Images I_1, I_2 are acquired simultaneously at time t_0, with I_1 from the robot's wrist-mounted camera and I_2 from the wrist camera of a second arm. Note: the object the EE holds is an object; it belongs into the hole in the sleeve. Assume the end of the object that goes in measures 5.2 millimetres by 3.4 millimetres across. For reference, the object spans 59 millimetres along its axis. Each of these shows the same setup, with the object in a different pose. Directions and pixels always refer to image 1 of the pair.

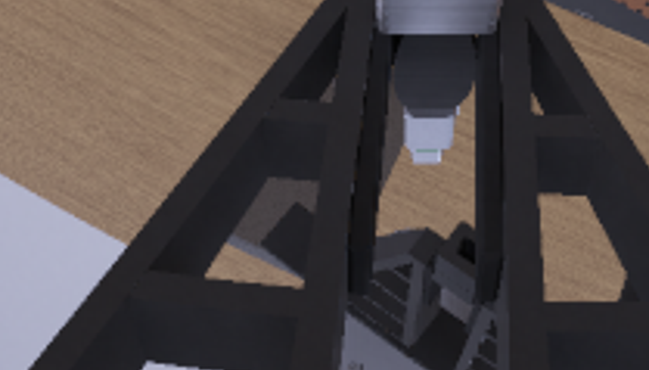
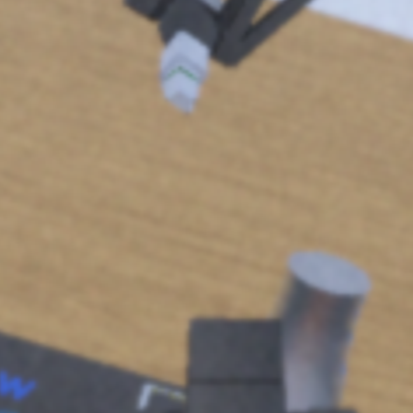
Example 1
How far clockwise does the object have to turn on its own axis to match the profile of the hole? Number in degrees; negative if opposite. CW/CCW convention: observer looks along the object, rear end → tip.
37

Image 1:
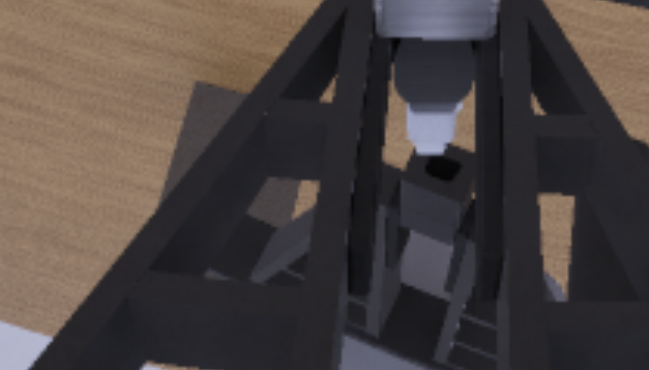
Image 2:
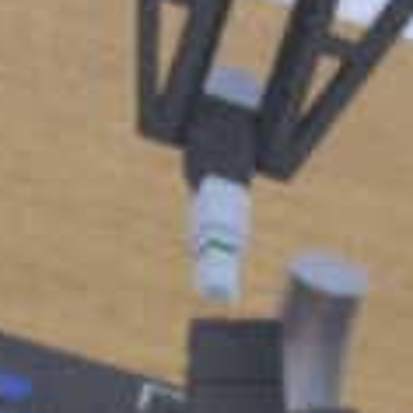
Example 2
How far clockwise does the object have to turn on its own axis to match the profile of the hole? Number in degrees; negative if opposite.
23

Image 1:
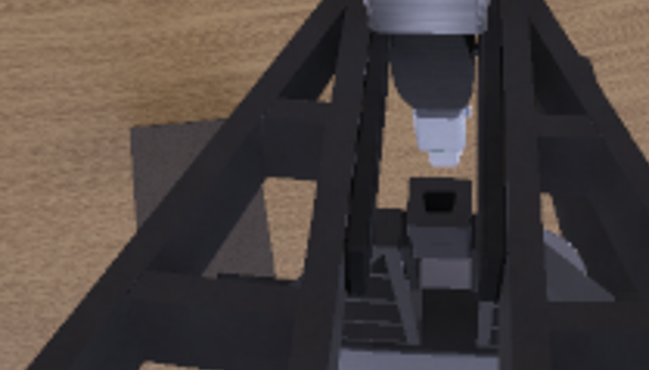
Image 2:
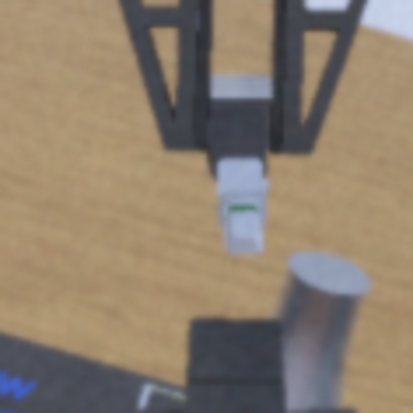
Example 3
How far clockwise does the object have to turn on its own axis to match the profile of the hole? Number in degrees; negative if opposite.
0

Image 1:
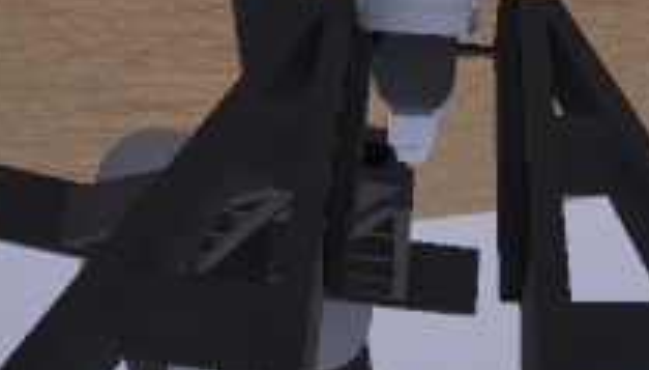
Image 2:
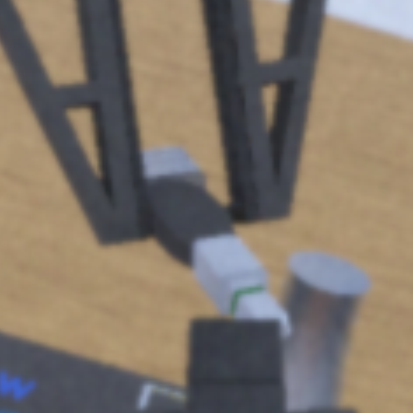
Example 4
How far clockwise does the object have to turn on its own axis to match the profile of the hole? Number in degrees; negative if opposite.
0
